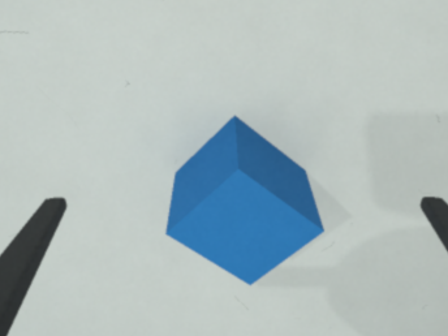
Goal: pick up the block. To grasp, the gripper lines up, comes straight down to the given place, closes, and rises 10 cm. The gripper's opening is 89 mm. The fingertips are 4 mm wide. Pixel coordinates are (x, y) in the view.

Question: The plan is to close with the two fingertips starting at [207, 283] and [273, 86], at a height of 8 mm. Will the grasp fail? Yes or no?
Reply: No
